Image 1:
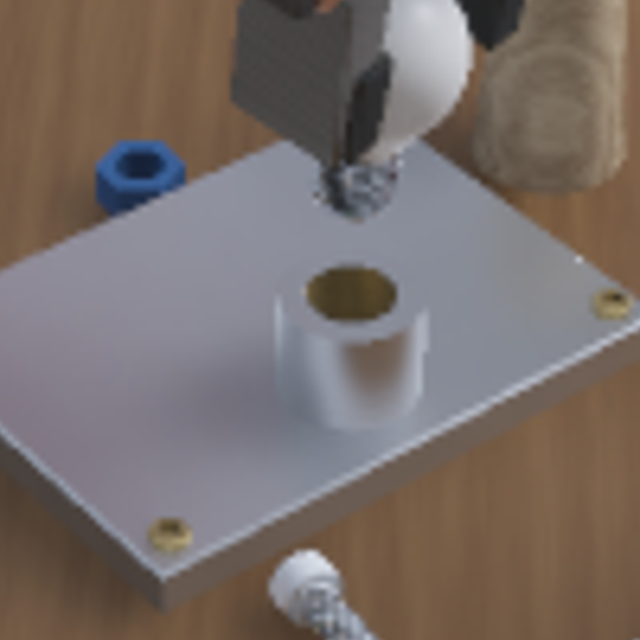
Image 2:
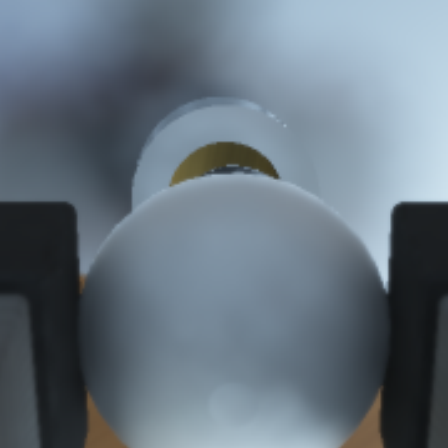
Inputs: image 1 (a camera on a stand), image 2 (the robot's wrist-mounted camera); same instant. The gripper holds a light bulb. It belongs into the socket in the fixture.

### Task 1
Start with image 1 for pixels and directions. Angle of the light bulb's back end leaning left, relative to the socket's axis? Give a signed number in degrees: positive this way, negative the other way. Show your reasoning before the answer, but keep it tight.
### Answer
Leading end at [351, 192]
10 mm back along its center line: [361, 141]
If it were straight, that would be at [353, 134]
The difference has a component of 7.8 px right
At about 7.13 px/mm, that's 7.8 / 7.13 = 1.1 mm
Its back end leans asin(1.1 / 10) = 6° that way, so its leading end points left
So: -6
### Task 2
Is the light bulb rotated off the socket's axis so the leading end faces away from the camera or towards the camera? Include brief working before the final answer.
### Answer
Leading end at [351, 192]
10 mm back along its center line: [361, 141]
If it were straight, that would be at [353, 134]
The difference has a component of 6.0 px towards the camera
At about 4.23 px/mm, that's 6.0 / 4.23 = 1.4 mm
Its back end leans asin(1.4 / 10) = 8° that way, so its leading end points away from the camera
So: Away
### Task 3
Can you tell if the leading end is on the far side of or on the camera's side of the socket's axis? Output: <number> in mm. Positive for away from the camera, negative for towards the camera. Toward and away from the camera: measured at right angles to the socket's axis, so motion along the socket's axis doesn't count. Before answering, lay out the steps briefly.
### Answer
Leading end at [351, 192], socket at [351, 294]
Gap along the axis ≈ 18.2 mm
Pushed straight in, it lands at [348, 292]
Its miss has a component of 1.8 px away from the camera
Scale that way ≈ 4.28 px/mm
Offset = 1.8 / 4.28 = 0.4 mm
So: 0.4
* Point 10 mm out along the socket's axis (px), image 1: [353, 239]
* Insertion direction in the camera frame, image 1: [-0.01, 0.71, 0.70]
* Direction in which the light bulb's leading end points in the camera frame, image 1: [-0.11, 0.60, 0.79]
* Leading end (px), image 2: [233, 219]
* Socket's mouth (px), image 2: [225, 199]
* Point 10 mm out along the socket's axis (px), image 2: [229, 213]
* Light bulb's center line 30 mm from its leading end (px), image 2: [233, 348]
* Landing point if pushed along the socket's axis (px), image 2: [226, 193]
